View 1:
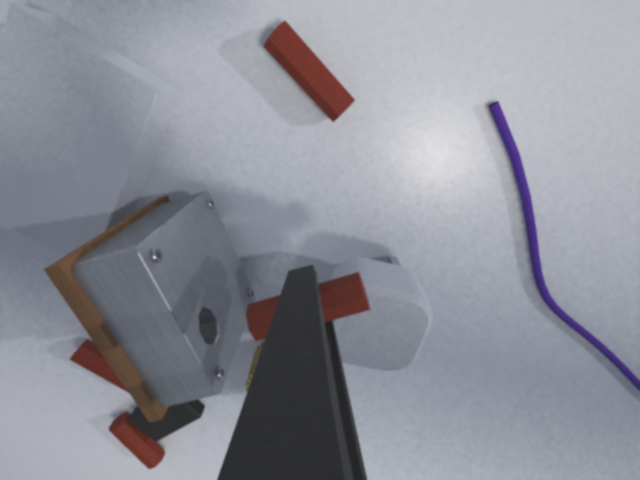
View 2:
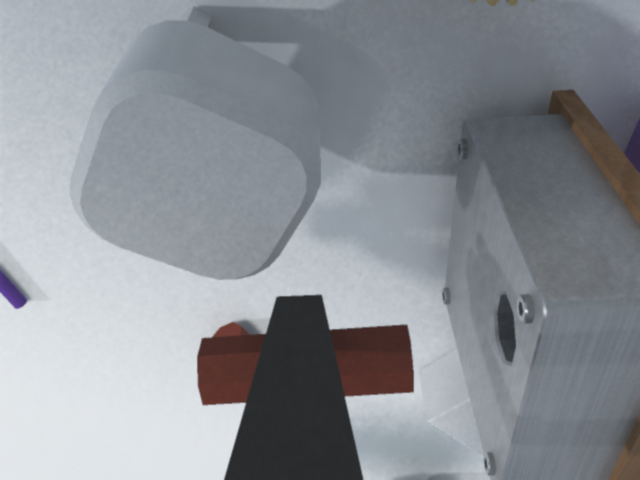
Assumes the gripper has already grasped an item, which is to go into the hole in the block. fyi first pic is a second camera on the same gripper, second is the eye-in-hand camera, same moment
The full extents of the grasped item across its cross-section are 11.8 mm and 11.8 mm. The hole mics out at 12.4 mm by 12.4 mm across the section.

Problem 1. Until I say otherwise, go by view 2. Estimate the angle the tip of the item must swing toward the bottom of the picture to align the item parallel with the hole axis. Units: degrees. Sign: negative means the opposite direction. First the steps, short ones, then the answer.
Tip at (409, 358)
30 mm back along its center line: (243, 369)
If it were straight, that would be at (242, 366)
The difference has a component of 2.6 px toward the bottom of the picture
At about 5.65 px/mm, that's 2.6 / 5.65 = 0.5 mm
Its tail end leans asin(0.5 / 30) = 1° that way, so its tip points toward the top of the picture
=> +1
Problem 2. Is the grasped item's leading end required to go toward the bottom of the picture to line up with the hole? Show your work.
Tip at (409, 358), hole at (504, 328)
Gap along the axis ≈ 18.3 mm
Pushed straight in, it lands at (511, 353)
Its miss has a component of 25.9 px toward the bottom of the picture
Scale that way ≈ 5.59 px/mm
Offset = 25.9 / 5.59 = 4.6 mm
=> no
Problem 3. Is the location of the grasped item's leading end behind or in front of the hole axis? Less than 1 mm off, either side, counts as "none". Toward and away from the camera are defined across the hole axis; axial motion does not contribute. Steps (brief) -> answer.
View 2: tip at (409, 358), hole at (504, 328)
View 1: tip at (254, 322), hole at (209, 325)
Let g be the gap along the axis, d the offset away from view 2's camera, and s the offset downward in view 2
s ≈ 4.6 mm
In view 2 it looks 16.7 mm out along the axis: 0.96 g + 0.26 d - 0.01 s = 16.7
In view 1 it looks 2.6 mm across the axis (down is positive): -0.99 d - 0.16 s = 2.6
Solving: g = 18.4 mm, d = -3.4 mm
=> in front
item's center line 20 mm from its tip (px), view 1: (312, 305)
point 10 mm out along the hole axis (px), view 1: (236, 318)
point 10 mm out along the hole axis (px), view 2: (450, 330)
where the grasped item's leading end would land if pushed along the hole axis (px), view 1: (203, 335)
